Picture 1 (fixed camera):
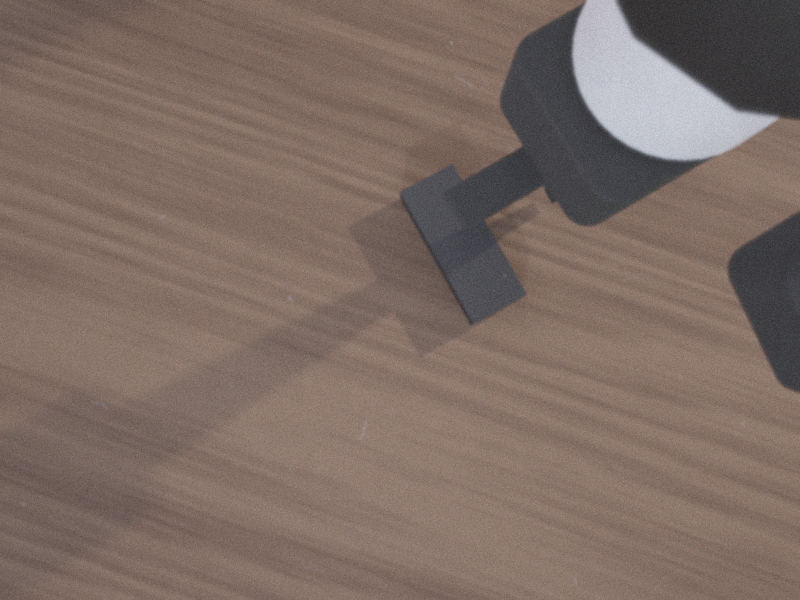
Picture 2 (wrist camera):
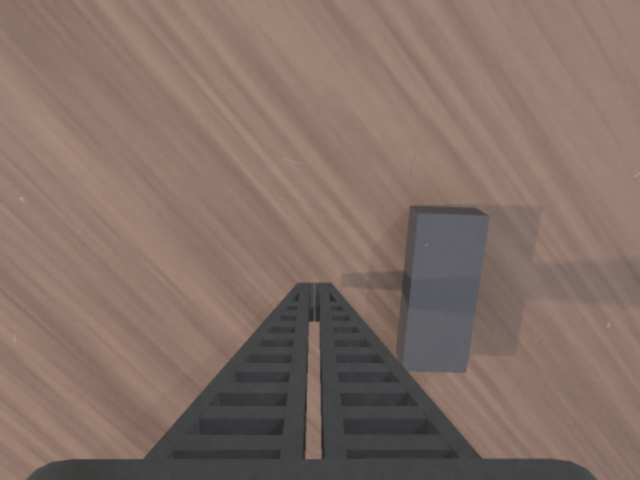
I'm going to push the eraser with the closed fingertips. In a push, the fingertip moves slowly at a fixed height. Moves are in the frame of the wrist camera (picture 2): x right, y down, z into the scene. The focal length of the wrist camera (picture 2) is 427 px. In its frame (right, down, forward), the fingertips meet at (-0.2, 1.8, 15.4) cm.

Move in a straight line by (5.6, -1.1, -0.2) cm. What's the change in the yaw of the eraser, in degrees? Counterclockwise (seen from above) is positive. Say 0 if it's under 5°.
-44

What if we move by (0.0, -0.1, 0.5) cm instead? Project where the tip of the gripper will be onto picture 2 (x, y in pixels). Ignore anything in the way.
(314, 286)
